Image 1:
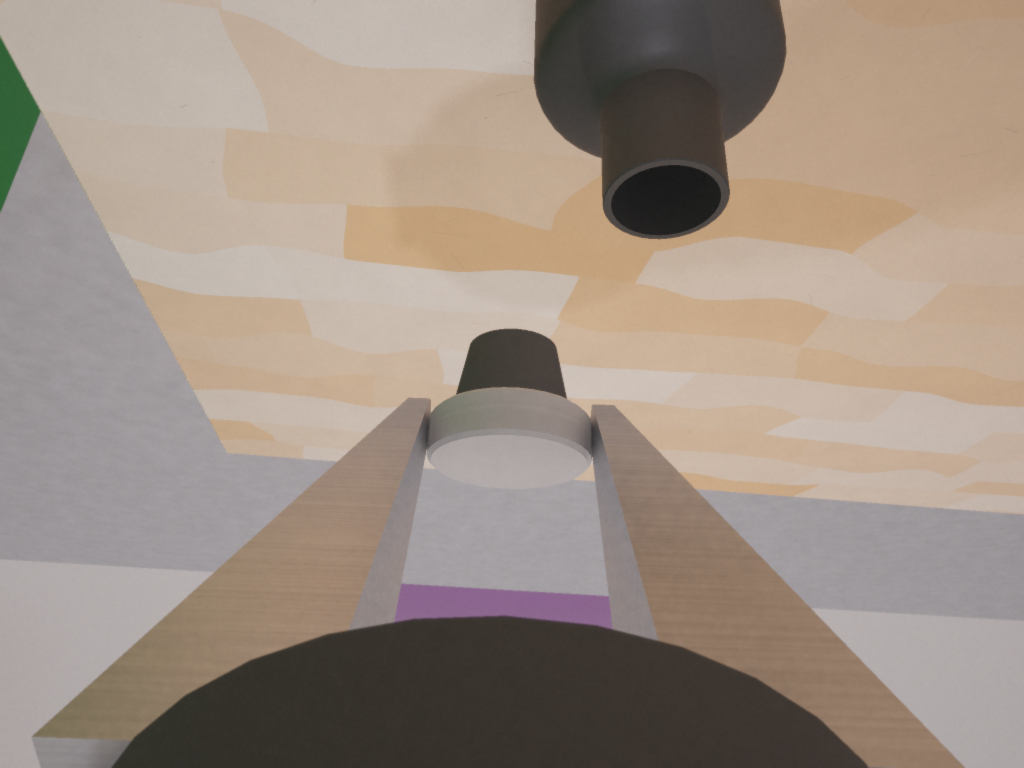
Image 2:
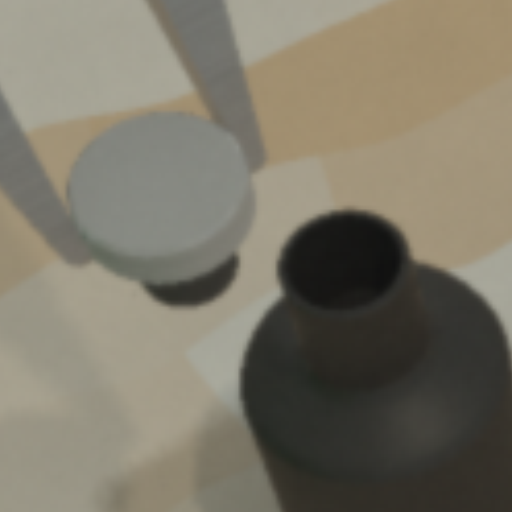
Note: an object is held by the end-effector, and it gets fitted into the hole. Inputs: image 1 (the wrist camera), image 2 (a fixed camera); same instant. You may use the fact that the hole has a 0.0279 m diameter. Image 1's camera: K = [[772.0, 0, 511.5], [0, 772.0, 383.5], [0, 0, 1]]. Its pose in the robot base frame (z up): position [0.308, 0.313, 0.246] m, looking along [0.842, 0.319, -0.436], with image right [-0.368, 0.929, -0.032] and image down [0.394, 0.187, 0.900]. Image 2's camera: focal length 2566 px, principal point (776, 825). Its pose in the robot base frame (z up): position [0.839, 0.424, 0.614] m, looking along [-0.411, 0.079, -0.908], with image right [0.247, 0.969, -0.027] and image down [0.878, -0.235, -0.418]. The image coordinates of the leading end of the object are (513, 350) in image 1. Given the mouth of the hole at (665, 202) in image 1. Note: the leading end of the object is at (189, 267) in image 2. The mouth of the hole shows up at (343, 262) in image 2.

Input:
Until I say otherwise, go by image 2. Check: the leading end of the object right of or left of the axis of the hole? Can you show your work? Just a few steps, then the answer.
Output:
Leading end at (189, 267), hole at (343, 262)
Gap along the axis ≈ 39.1 mm
Pushed straight in, it lands at (228, 370)
Its miss has a component of 143.4 px left
Scale that way ≈ 4.26 px/mm
Offset = 143.4 / 4.26 = 33.7 mm
Answer: Left
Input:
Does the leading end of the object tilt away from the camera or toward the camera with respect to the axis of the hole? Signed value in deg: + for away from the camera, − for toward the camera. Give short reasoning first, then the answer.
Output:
Leading end at (189, 267)
20 mm back along its center line: (167, 210)
If it were straight, that would be at (167, 210)
The difference has a component of 0.0 px toward the camera
At about 3.72 px/mm, that's 0.0 / 3.72 = 0.0 mm
Its rear end leans asin(0.0 / 20) = 0° that way
Answer: 0
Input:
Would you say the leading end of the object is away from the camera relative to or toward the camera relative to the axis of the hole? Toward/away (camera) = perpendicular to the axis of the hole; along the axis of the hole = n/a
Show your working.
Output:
Image 2: leading end at (189, 267), hole at (343, 262)
Image 1: leading end at (513, 350), hole at (665, 202)
Let g be the gap along the axis, d the offset away from image 2's camera, and s the offset to the right in image 2
s ≈ -33.7 mm
In image 2 it looks 7.4 mm out along the axis: 0.62 g + 0.78 d + 0.03 s = 7.4
In image 1 it looks 31.5 mm out along the axis: 0.78 g - 0.55 d + 0.3 s = 31.5
Solving: g = 39.1 mm, d = -20.3 mm
Answer: Toward
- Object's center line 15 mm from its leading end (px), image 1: (511, 405)
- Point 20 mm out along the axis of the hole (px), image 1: (669, 267)
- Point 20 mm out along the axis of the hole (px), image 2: (328, 209)
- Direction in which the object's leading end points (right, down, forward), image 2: [0.03, 0.42, 0.91]
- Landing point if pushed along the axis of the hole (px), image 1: (517, 222)
